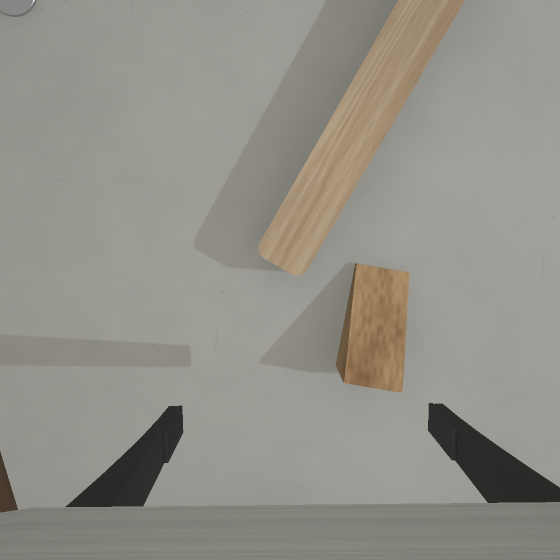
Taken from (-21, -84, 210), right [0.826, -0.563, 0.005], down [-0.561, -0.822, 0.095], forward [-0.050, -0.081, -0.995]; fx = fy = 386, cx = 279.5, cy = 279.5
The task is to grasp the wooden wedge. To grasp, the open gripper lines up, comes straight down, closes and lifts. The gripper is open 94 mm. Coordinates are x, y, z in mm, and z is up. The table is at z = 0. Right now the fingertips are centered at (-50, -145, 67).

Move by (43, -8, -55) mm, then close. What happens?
It's held firmly, and lifts cleanly.

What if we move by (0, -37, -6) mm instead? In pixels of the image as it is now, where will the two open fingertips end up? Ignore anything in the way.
(240, 485) and (471, 483)

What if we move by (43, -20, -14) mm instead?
(302, 384) and (527, 382)

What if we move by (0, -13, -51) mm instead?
(221, 393) and (402, 391)
